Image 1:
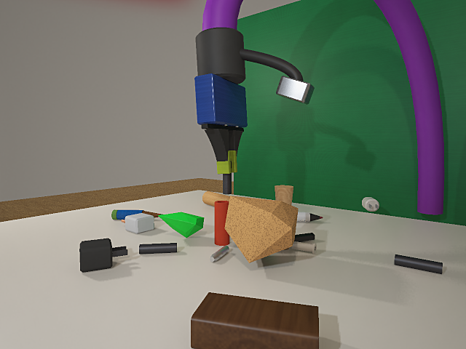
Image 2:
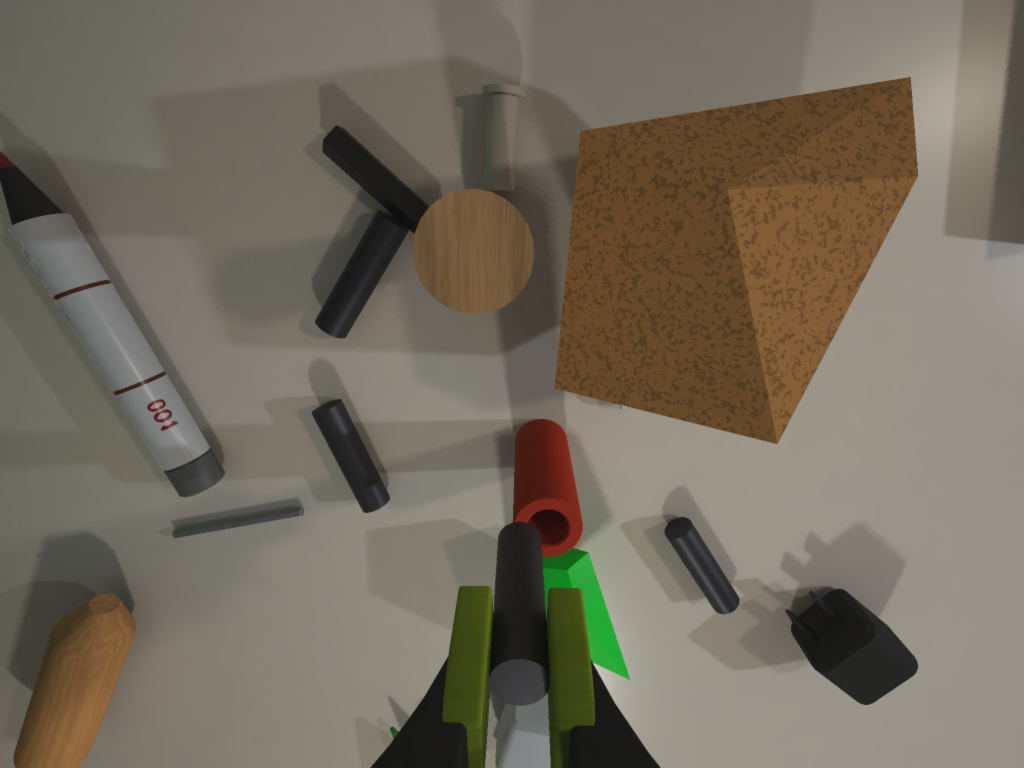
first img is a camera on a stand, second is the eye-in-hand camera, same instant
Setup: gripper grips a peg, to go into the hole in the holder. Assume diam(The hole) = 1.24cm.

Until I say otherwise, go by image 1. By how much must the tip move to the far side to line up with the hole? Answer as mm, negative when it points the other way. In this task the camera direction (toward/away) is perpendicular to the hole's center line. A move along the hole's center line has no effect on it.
-6.0
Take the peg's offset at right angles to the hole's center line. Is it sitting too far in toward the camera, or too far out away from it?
Too far out away from it
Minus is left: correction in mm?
-6.6 mm
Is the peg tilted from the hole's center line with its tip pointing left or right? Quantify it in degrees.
0°
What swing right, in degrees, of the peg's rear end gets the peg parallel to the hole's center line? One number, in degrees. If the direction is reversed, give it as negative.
0
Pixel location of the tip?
(227, 193)
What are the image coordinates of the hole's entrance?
(222, 201)
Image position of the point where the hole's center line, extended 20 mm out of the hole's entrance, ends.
(222, 187)
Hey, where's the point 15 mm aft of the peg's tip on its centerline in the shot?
(227, 182)
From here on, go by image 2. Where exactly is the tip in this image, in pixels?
(519, 540)
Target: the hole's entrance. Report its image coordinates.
(547, 528)
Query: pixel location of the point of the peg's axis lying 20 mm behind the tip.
(519, 591)
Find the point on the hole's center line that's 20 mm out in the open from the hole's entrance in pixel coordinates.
(551, 573)
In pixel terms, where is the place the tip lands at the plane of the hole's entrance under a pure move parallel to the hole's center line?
(519, 518)
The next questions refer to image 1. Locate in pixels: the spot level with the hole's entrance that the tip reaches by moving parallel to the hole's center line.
(227, 201)
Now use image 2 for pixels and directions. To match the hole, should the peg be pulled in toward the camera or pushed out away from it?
Pushed out
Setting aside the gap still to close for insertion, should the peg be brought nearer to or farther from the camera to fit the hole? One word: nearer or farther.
farther
